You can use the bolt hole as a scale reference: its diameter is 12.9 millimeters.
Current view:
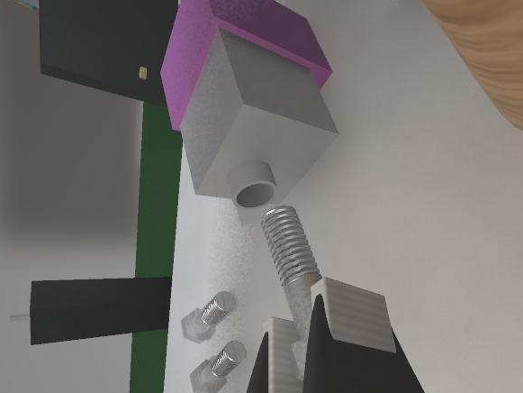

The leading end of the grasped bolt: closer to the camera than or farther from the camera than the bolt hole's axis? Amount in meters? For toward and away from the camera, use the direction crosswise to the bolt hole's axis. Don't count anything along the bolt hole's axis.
0.003 m closer
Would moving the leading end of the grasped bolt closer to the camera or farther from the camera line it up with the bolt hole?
farther
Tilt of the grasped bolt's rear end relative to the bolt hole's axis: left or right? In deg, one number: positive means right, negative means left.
2
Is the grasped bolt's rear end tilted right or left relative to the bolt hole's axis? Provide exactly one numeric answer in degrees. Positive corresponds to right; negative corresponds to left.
2
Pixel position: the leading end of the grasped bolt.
[278, 216]
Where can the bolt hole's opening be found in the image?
[255, 196]
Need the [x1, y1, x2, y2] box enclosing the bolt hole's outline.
[236, 183, 274, 207]
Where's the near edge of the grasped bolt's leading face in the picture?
[275, 206]
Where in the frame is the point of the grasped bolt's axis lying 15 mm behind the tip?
[293, 258]
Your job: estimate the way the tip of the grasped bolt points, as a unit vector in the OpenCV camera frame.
[-0.30, -0.88, 0.37]
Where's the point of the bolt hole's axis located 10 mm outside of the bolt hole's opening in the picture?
[263, 221]
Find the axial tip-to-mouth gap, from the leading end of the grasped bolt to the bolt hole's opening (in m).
0.011
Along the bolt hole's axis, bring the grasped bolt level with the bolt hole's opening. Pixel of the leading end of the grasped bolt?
[268, 186]
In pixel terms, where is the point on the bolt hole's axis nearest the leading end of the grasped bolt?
[264, 225]
